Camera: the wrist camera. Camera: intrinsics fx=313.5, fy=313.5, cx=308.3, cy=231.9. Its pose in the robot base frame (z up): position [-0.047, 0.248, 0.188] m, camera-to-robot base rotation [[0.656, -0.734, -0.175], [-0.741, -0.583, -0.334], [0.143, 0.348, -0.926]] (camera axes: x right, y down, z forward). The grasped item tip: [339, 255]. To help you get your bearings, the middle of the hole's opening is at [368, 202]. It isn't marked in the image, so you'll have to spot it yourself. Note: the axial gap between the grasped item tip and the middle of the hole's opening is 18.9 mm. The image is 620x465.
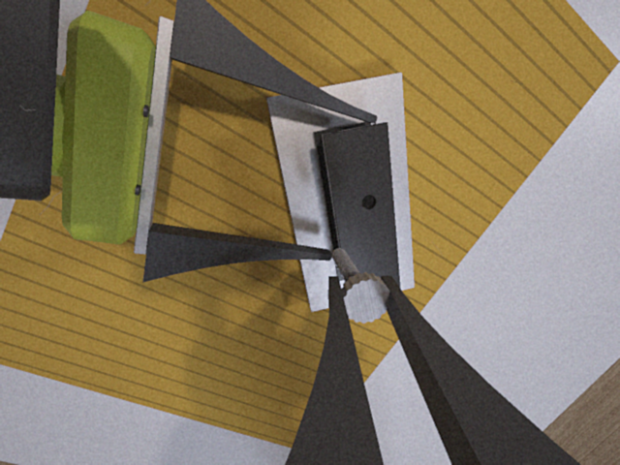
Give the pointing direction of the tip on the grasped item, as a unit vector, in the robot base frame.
[-0.02, -0.02, -1.00]
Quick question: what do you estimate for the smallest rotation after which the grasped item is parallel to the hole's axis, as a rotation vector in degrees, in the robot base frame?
[1, -1, 0]
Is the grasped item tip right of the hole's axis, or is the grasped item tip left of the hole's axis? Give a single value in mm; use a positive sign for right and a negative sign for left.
-21.0
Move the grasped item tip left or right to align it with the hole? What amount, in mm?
21.0 mm right
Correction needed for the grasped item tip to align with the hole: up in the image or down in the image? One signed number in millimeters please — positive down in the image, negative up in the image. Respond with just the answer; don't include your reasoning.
-22.6
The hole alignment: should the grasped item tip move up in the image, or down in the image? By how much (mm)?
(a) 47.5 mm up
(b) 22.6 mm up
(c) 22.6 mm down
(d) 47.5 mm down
b
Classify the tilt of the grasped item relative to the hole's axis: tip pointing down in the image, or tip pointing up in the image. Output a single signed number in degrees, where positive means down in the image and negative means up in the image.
2
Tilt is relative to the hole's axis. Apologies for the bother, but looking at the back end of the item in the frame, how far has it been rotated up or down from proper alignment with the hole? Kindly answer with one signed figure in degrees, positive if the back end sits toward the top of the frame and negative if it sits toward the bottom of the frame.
+2°
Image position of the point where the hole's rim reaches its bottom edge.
[368, 209]
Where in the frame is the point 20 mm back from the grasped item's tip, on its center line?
[349, 271]
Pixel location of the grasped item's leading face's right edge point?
[346, 254]
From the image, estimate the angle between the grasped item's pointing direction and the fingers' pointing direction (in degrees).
7
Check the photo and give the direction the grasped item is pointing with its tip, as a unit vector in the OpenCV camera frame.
[-0.14, -0.32, 0.94]
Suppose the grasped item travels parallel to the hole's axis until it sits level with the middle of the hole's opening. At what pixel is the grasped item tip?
[331, 241]
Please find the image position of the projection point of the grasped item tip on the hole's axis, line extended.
[380, 212]
